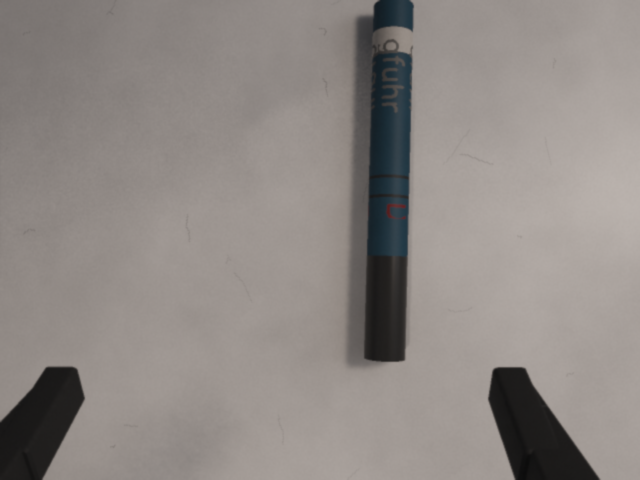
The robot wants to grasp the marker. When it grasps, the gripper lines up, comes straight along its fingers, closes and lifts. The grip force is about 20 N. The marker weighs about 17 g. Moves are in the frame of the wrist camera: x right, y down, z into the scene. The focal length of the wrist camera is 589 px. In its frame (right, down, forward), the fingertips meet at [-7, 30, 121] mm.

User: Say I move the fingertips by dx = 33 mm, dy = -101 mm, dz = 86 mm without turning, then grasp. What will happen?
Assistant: The fingers miss it, and close on air.
